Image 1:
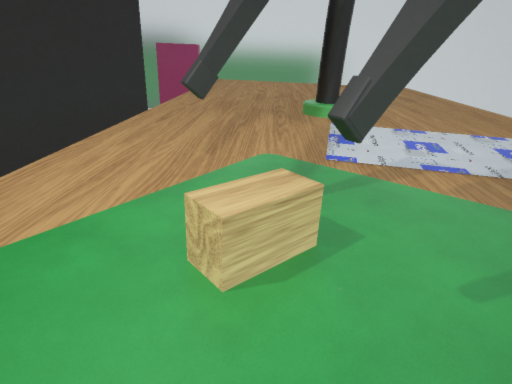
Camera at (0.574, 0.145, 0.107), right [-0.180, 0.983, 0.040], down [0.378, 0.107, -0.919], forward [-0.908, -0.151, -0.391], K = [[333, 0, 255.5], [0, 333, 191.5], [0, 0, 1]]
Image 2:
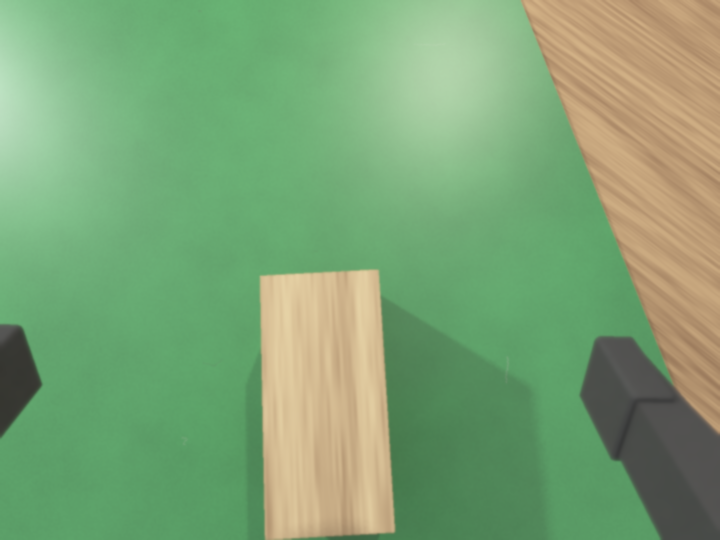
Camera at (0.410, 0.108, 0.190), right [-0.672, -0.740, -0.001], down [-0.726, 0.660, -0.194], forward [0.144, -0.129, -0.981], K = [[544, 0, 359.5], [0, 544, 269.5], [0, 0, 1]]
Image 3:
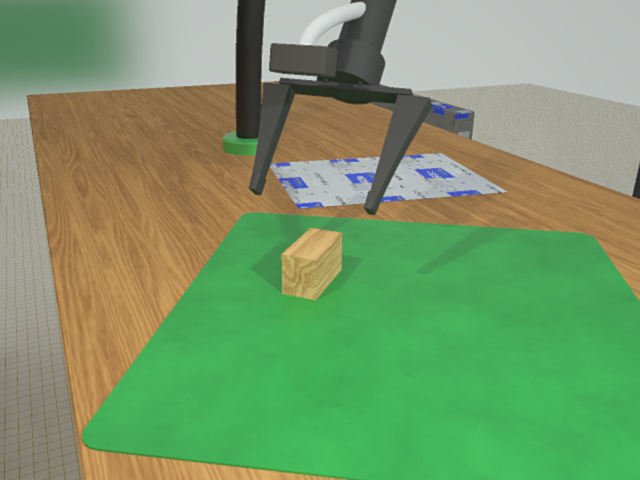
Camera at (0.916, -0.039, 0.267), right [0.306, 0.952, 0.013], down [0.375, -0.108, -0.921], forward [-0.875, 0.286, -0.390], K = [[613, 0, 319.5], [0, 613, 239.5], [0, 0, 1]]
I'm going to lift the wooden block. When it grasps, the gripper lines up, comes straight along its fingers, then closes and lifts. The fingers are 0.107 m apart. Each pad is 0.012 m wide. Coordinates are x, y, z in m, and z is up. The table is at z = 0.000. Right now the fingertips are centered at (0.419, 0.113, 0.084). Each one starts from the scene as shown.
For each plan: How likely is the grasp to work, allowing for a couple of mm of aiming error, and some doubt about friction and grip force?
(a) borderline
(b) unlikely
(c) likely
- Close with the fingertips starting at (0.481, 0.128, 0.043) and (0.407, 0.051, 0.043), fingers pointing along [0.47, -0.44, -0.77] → b
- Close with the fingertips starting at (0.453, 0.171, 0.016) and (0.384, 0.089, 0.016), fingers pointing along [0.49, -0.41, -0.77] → c
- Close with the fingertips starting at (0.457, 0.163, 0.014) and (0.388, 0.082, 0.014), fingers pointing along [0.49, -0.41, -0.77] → c
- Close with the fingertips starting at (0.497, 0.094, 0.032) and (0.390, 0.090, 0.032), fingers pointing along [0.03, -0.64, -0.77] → b
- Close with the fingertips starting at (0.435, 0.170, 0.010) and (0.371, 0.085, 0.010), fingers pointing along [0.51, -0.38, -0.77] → c
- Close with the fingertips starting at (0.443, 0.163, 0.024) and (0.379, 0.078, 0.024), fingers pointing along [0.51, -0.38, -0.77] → c
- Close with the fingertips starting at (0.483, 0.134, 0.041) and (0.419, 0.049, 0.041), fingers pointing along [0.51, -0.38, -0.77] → b
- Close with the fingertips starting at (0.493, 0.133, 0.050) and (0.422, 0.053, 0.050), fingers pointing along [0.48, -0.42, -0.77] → b
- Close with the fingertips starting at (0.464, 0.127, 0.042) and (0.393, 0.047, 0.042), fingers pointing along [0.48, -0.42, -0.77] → a
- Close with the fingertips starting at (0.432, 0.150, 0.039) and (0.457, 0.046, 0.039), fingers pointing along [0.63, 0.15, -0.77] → b
